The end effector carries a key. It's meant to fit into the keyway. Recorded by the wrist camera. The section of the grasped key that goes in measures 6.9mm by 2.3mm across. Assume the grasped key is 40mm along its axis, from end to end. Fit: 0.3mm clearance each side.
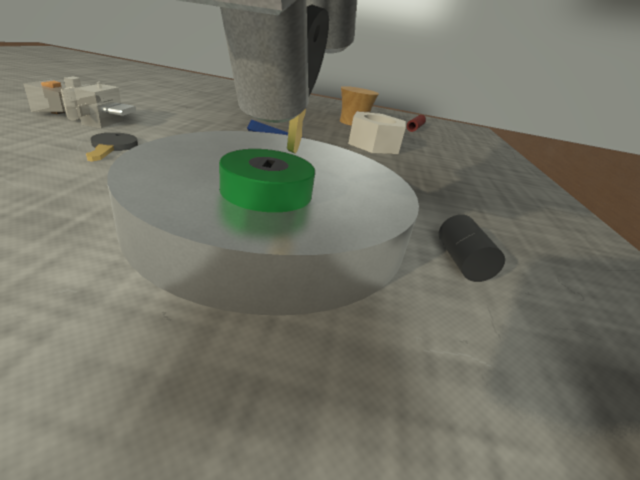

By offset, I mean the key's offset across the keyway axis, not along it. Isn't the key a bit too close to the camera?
Yes
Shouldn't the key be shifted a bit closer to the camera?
No
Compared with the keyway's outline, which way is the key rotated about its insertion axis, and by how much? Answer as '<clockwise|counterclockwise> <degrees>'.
clockwise 10.1
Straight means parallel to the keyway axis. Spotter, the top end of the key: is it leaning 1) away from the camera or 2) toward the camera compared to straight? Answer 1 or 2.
2
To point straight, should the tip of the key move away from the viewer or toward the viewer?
toward
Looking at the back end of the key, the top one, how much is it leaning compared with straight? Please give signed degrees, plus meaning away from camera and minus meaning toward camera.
-23.4°
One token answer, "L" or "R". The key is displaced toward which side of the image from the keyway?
R
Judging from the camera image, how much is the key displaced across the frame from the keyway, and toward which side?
7.4 mm toward the right
